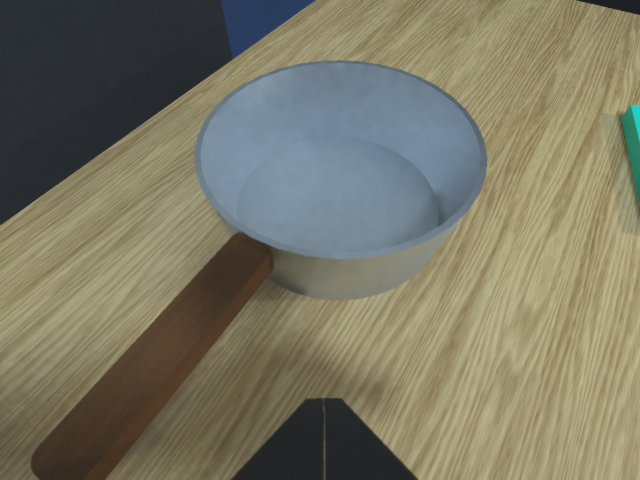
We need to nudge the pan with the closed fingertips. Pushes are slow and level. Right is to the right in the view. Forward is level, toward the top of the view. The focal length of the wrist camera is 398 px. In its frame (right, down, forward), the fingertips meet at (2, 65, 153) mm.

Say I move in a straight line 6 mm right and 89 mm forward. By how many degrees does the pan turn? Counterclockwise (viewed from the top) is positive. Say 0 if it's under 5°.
0

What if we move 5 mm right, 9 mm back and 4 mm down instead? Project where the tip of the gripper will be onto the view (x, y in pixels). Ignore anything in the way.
(338, 437)

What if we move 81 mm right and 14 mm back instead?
(547, 450)
